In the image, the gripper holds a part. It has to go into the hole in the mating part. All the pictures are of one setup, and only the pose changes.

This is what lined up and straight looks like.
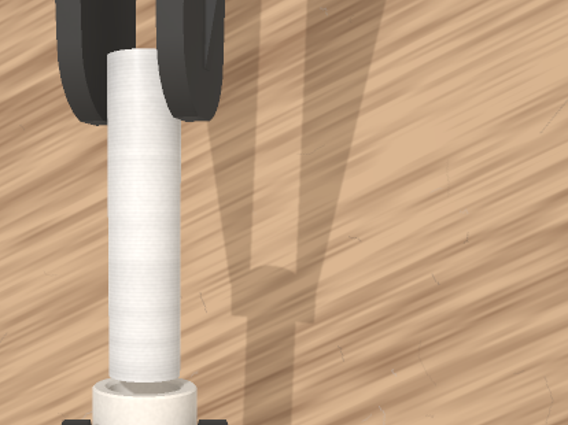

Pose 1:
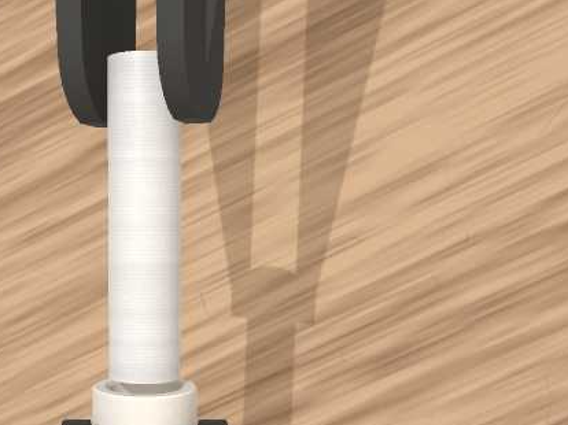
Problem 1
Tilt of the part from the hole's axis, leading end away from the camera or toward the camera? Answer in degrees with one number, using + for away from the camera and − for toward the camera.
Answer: 0
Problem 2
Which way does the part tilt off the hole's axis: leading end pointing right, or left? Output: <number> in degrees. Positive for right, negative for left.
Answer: 0
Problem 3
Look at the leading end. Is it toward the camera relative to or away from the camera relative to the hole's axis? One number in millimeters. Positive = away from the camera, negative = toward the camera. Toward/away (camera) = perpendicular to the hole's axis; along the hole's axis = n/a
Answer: -0.1
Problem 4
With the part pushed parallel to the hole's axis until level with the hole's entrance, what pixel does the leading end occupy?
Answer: (144, 385)

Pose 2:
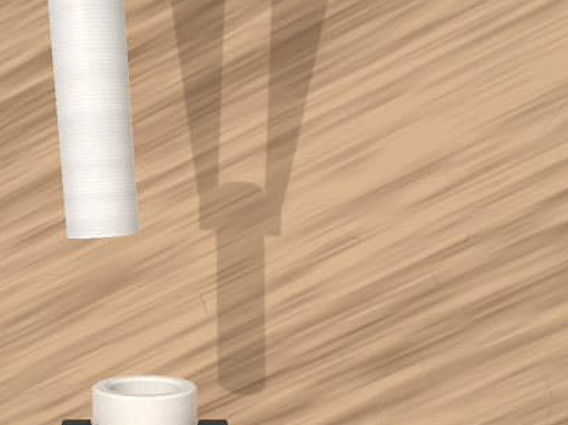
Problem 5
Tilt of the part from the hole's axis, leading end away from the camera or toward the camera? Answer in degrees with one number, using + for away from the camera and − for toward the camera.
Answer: +2
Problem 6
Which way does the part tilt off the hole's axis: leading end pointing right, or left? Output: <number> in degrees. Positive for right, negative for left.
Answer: +4
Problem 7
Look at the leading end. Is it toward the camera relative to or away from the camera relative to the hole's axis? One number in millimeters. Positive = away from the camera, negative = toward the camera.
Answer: +1.2
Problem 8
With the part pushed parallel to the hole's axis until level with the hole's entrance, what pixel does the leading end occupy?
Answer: (104, 384)

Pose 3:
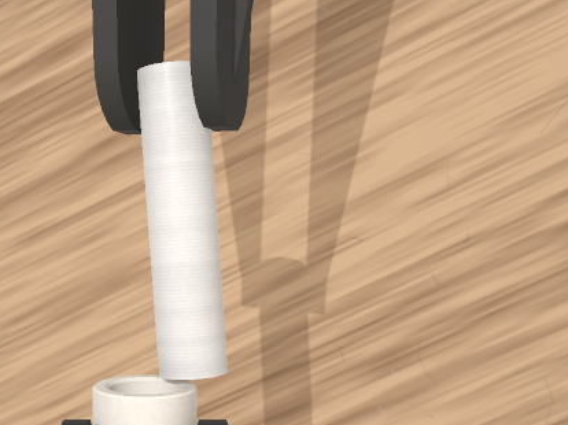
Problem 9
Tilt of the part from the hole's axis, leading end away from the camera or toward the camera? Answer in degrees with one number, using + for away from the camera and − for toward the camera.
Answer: -2
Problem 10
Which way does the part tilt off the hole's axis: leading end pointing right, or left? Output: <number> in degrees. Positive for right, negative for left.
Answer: +4
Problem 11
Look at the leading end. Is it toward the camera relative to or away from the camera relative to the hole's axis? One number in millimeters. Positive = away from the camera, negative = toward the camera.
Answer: +5.4
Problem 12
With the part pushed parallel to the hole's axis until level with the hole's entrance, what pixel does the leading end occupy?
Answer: (193, 379)

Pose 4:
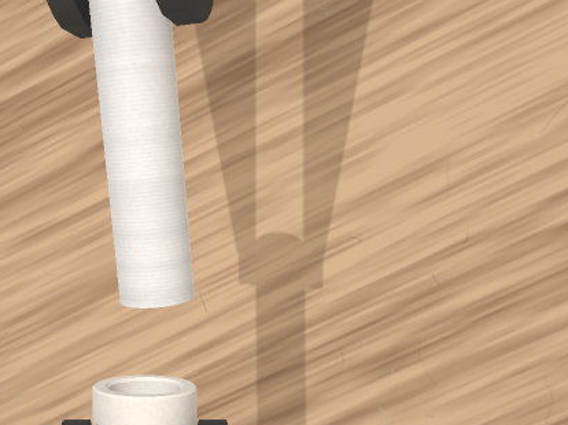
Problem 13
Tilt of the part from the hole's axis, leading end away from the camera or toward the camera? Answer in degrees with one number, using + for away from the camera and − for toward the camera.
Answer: +6
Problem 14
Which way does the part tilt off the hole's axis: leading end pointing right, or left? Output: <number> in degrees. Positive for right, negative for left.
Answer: +5
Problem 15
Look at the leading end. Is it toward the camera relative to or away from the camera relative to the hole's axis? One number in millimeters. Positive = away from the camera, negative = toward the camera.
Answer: -4.8
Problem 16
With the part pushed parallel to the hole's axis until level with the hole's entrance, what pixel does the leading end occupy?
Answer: (157, 391)

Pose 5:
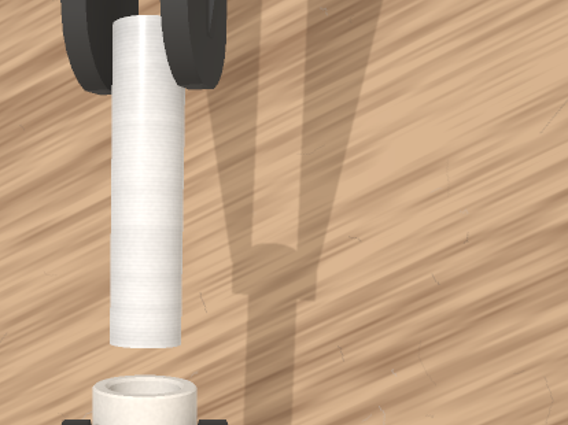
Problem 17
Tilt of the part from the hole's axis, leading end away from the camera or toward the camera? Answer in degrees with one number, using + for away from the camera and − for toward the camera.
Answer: -2
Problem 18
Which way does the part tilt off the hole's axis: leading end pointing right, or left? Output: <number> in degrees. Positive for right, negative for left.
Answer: -1
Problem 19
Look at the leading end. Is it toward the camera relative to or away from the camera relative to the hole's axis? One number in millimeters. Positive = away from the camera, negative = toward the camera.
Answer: 0.0
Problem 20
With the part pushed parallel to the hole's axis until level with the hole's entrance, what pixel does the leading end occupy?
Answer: (145, 385)

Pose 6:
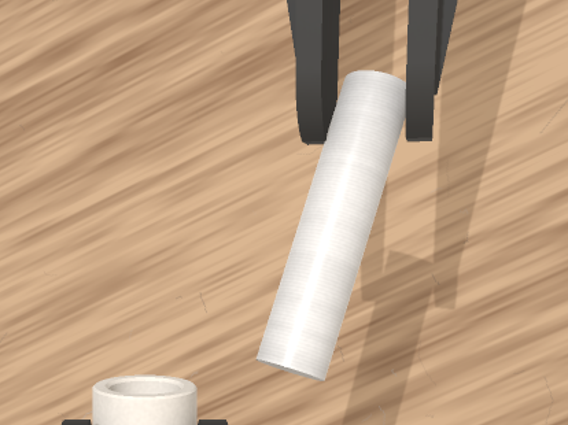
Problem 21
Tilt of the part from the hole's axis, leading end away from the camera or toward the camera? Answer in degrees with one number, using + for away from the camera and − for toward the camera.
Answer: -13
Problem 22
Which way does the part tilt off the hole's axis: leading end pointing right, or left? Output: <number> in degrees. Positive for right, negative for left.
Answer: -17
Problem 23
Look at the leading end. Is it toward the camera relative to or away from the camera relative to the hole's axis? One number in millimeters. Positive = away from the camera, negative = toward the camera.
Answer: +3.3
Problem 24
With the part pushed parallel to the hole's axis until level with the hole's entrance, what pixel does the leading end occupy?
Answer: (289, 383)

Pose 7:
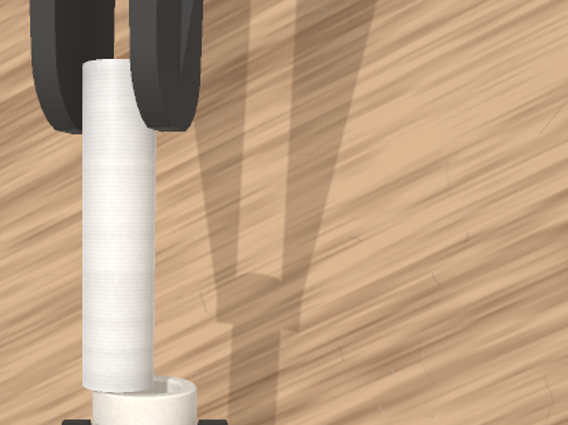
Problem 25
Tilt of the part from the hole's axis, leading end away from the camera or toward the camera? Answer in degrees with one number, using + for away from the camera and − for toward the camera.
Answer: 0
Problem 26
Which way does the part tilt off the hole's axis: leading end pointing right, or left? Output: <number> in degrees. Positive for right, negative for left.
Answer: -1
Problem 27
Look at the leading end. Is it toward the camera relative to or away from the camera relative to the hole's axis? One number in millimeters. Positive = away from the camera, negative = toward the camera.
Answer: -0.1
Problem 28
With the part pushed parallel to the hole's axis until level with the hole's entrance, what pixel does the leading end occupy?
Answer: (117, 385)
